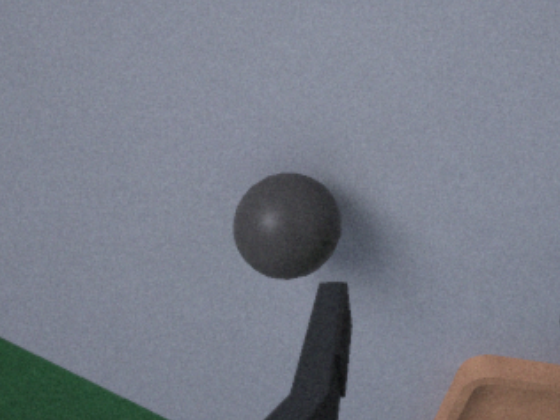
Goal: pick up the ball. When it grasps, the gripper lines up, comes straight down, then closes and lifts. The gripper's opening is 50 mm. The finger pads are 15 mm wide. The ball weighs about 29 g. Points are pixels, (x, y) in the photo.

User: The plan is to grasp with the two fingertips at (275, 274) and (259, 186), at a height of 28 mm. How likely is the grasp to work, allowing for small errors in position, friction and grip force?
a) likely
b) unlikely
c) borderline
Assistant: a
